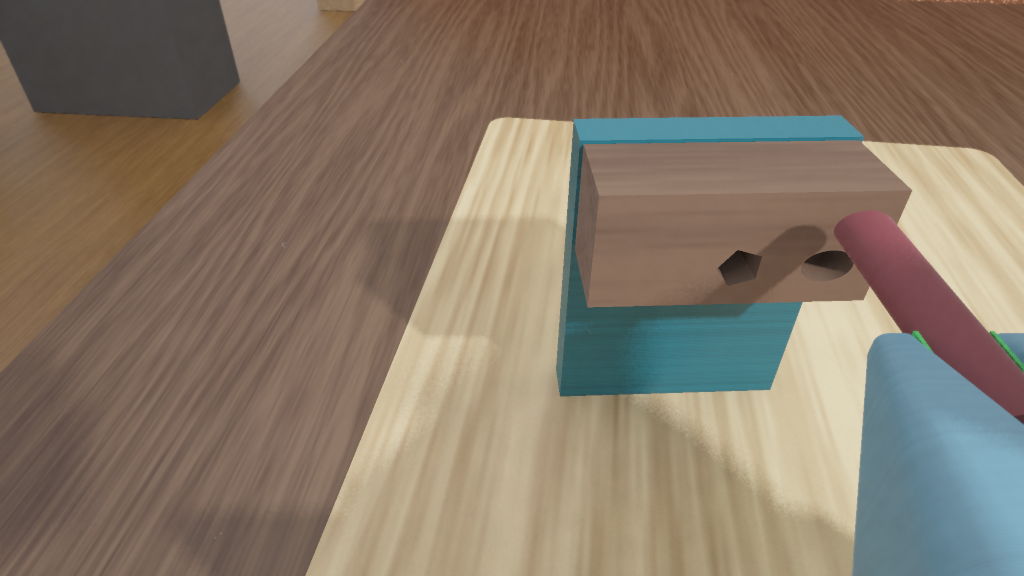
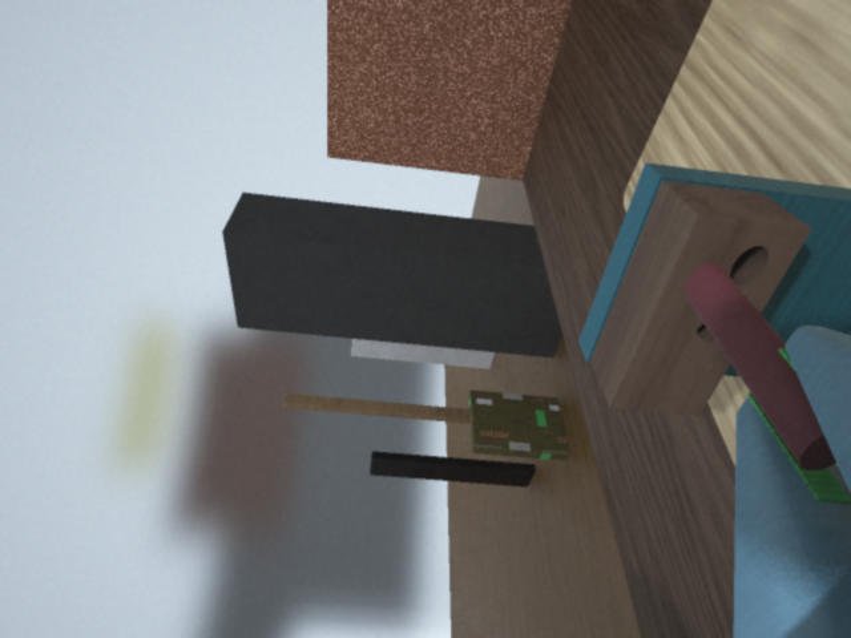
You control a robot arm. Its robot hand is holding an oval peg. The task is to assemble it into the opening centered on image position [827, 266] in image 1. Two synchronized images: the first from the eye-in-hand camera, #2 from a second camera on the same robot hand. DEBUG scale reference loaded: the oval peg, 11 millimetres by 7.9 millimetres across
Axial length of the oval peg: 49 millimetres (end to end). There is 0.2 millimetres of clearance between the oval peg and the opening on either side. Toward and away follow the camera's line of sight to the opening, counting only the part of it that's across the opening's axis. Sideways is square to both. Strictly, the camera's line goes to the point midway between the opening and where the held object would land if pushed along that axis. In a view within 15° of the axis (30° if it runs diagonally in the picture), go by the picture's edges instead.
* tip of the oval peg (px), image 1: (863, 228)
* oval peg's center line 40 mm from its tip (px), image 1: (982, 382)
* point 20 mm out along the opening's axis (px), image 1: (872, 328)
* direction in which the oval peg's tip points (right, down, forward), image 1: [0.00, -0.62, 0.78]
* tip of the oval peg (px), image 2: (703, 282)
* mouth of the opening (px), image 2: (749, 266)
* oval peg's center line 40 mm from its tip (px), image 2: (797, 408)
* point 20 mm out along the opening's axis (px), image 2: (795, 311)
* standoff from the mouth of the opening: 8.3 mm
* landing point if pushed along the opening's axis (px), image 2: (688, 264)
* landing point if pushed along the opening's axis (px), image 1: (843, 205)
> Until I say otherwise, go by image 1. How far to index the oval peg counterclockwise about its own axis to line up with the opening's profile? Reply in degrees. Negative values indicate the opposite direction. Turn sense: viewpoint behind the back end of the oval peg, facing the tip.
0
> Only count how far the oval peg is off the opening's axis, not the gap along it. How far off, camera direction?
11.8 mm too close to the camera.
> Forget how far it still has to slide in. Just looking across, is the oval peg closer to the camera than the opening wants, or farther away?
closer
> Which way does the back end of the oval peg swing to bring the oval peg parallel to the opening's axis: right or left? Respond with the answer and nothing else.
right
